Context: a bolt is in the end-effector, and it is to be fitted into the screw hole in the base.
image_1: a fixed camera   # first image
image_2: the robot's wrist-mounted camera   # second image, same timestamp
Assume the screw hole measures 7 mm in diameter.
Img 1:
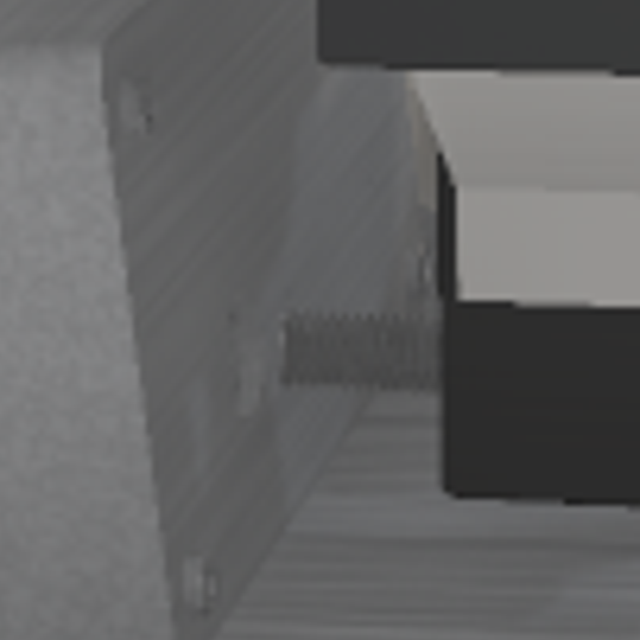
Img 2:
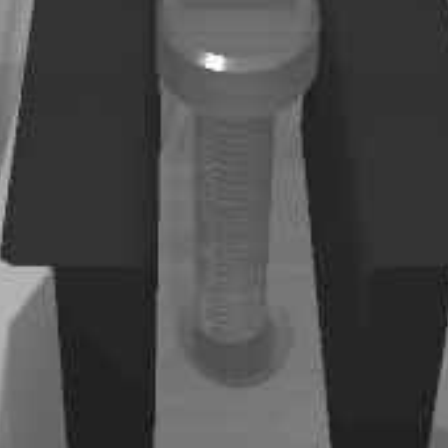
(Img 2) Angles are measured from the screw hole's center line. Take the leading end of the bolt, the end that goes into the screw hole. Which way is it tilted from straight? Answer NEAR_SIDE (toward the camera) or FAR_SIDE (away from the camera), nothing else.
NEAR_SIDE

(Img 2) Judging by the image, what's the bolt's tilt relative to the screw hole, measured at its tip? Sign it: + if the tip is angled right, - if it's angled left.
4.4°

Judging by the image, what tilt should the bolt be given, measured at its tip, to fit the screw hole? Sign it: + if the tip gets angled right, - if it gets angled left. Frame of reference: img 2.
-4.4°
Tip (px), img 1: (283, 349)
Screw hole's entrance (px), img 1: (245, 353)
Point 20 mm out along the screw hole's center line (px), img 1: (509, 345)
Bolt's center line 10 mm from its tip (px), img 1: (417, 355)
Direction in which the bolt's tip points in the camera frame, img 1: [-0.97, -0.04, 0.24]
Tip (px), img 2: (229, 310)
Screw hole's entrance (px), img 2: (235, 328)
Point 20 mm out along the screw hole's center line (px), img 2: (257, 186)
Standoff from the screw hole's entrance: 0.28 cm
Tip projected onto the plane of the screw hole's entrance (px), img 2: (226, 328)
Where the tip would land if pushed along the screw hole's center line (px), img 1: (247, 350)

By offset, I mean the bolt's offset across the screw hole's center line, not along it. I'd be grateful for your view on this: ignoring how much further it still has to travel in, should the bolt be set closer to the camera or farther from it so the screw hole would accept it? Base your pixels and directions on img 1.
closer

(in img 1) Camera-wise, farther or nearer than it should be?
Farther
